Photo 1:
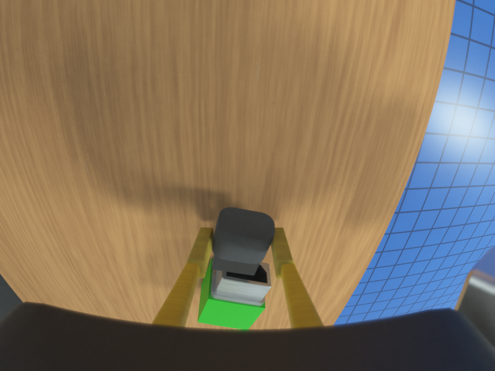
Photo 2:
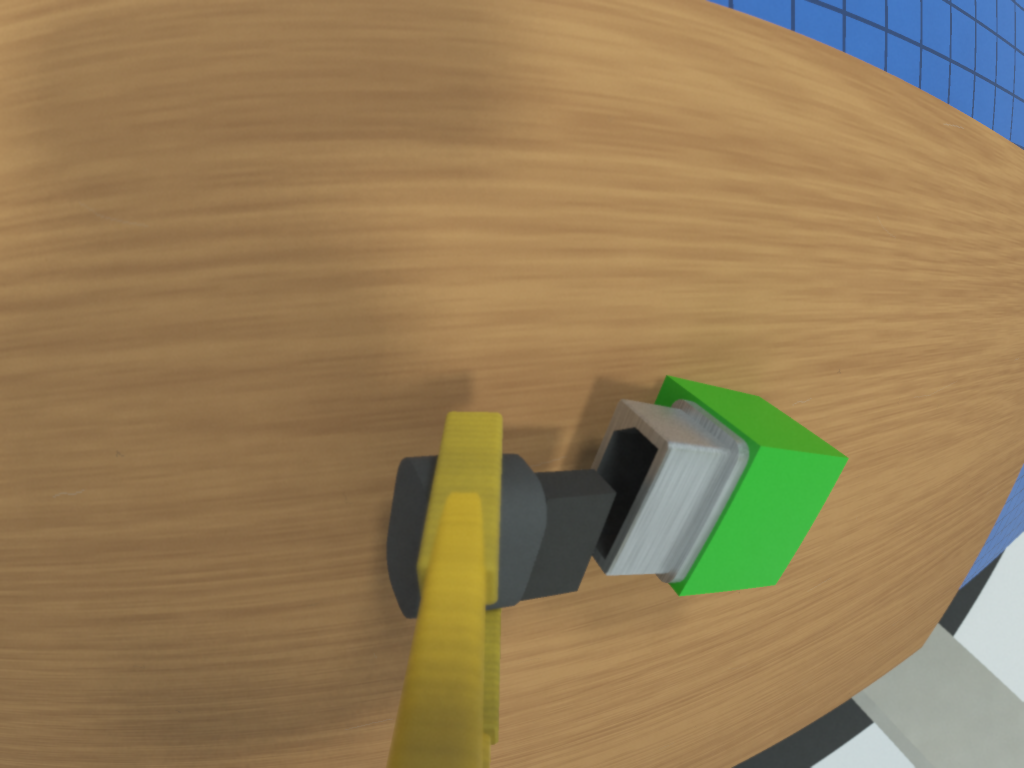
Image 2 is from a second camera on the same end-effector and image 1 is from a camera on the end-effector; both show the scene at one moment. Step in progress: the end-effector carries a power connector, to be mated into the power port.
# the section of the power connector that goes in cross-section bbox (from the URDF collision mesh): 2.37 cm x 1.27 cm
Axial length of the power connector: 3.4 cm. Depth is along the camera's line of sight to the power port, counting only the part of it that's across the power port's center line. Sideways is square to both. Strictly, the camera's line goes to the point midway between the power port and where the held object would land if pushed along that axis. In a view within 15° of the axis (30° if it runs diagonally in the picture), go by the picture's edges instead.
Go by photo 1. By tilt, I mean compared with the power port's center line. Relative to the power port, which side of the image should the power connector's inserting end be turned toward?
Left
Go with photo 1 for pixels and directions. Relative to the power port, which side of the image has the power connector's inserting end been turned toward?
Right
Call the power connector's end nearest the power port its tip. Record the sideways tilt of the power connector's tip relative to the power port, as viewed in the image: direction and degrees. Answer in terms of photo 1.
Right, 4°
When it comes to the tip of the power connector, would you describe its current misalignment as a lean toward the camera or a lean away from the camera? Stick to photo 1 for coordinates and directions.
Away
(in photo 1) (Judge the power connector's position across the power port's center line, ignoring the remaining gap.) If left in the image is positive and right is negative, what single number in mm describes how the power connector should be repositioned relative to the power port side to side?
-9 mm
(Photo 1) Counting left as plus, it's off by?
9 mm
